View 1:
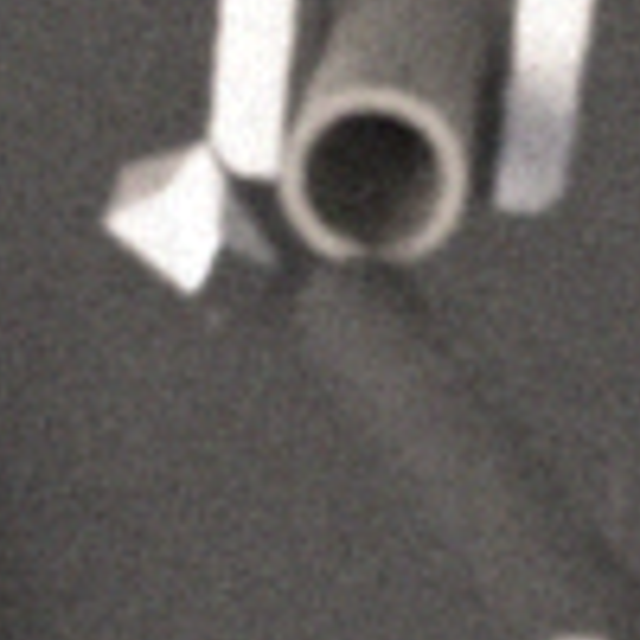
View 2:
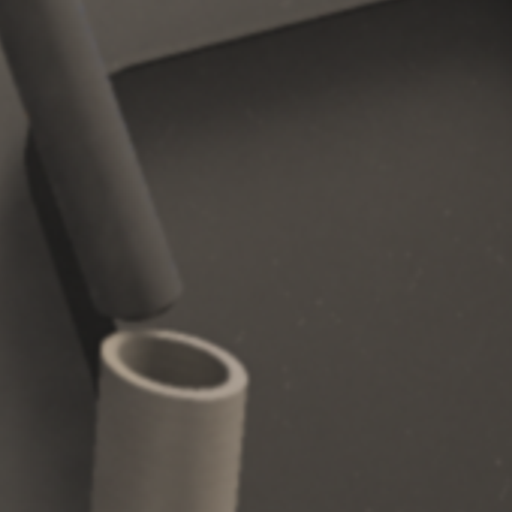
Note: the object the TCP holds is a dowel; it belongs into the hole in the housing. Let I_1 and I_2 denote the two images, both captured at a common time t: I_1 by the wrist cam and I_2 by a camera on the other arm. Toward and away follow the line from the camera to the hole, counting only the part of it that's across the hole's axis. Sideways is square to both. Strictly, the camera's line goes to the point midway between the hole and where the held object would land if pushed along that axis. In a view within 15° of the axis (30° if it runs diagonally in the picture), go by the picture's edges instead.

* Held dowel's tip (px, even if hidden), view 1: [351, 304]
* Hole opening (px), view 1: [372, 178]
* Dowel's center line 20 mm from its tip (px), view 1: [436, 425]
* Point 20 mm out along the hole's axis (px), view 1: [349, 257]
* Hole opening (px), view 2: [172, 362]
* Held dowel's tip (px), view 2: [141, 306]
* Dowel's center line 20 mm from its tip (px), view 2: [78, 130]
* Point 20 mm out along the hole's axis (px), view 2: [187, 163]
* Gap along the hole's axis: 1 mm
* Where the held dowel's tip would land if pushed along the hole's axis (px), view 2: [140, 318]
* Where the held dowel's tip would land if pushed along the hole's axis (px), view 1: [352, 299]
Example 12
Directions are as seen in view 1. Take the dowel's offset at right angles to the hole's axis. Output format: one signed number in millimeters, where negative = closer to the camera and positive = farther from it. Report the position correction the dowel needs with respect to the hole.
-9
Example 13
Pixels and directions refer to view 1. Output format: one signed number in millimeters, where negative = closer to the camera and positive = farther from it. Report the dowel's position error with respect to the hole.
9
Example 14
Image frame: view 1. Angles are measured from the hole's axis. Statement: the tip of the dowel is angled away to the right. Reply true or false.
false
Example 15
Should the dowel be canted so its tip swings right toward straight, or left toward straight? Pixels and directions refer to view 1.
Right
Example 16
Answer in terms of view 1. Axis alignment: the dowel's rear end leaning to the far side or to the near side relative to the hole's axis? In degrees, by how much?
1 degree to the far side
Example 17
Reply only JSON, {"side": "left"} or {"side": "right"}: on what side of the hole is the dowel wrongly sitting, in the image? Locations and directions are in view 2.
{"side": "left"}
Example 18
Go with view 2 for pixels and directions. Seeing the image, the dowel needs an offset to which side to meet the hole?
The right
